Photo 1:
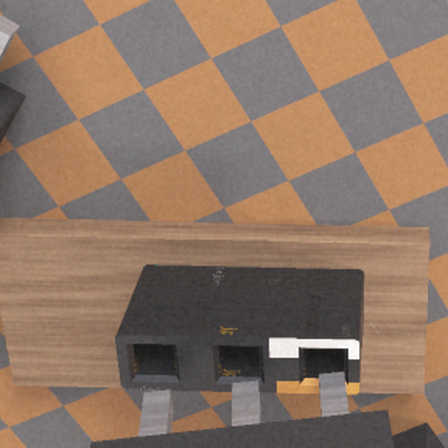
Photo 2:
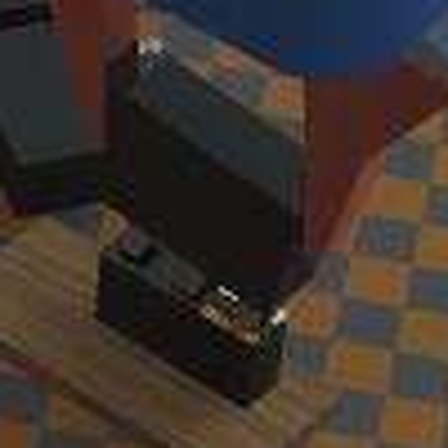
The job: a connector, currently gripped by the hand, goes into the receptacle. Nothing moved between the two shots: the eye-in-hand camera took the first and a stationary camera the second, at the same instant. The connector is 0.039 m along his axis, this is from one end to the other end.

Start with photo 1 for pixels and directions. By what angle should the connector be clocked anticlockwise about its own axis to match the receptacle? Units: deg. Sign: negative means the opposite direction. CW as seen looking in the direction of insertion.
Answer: -2
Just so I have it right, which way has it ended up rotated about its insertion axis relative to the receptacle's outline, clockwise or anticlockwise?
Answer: Anticlockwise
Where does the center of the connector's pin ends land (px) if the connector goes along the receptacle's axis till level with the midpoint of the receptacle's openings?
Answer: [248, 380]
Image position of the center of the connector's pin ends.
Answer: [246, 391]
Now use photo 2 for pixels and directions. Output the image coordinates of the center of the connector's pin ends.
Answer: [189, 285]
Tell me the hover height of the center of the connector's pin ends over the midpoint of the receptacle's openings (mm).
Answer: 2.2 mm
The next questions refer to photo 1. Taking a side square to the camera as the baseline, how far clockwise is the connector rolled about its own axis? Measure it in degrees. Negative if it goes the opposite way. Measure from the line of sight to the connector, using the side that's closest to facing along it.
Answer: -4
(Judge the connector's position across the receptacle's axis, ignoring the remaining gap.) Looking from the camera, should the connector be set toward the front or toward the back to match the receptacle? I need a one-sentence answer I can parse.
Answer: It should be set toward the front.
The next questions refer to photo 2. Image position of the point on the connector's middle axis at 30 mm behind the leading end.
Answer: [223, 169]
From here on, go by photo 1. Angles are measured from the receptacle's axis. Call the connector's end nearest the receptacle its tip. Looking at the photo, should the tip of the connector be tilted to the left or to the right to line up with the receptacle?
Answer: To the right.
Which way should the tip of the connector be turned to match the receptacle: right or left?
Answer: Right
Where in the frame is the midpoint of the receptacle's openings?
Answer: [238, 365]
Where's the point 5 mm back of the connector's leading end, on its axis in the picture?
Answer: [246, 418]
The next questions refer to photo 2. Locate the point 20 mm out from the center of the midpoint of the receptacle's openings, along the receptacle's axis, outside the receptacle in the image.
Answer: [201, 197]
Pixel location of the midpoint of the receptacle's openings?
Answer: [193, 282]
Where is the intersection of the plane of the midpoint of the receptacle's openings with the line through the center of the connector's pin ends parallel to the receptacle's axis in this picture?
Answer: [188, 294]
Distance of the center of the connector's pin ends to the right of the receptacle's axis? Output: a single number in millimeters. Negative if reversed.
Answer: -0.5
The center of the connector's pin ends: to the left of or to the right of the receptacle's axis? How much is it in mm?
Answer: Left, 0.5 mm
